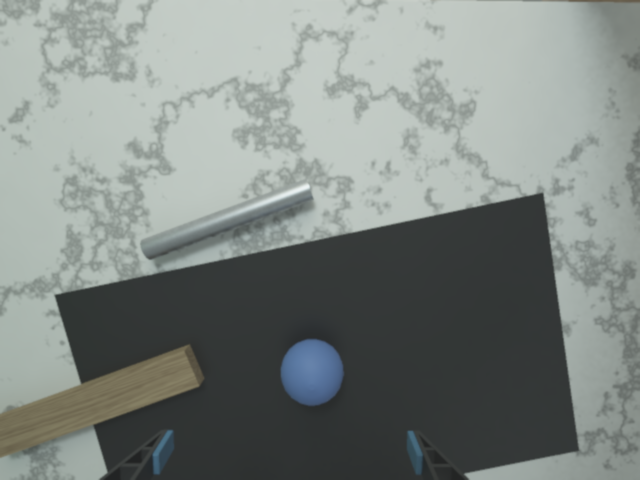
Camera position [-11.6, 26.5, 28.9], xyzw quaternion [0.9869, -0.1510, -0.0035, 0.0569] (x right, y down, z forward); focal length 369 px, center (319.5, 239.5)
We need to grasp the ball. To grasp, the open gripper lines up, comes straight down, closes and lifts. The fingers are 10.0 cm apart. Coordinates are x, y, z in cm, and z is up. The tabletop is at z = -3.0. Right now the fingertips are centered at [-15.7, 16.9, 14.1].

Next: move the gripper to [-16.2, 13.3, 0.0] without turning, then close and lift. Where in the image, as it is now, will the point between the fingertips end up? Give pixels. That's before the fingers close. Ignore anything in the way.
[310, 369]

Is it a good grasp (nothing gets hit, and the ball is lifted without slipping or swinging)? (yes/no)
yes

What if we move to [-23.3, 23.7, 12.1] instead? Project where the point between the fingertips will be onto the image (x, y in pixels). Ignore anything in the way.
[93, 329]

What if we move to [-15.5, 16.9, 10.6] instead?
[298, 395]
